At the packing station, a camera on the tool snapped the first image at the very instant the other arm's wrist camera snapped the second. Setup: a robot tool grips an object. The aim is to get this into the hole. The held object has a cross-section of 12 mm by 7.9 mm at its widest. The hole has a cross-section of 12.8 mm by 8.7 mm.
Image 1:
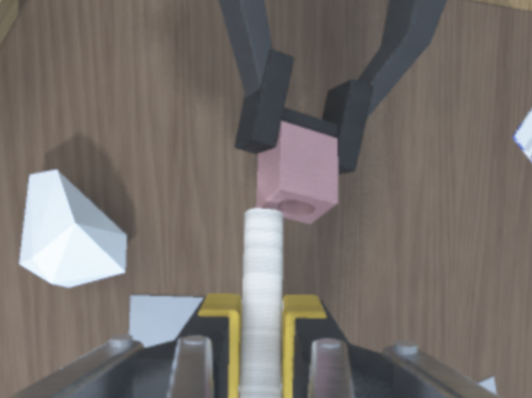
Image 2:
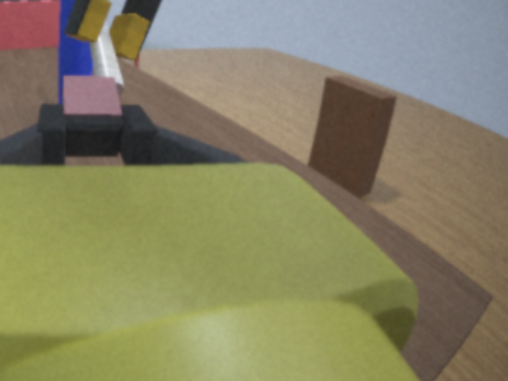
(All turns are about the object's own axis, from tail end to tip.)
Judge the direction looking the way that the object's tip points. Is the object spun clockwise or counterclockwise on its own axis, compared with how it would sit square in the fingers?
Clockwise
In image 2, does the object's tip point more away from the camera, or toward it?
Toward
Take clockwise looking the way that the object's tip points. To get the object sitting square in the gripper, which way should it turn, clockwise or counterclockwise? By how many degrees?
Counterclockwise, 9°
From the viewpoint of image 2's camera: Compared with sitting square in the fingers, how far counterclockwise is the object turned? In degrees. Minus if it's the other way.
9
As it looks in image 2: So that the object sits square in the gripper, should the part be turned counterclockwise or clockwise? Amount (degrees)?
Clockwise, 9°
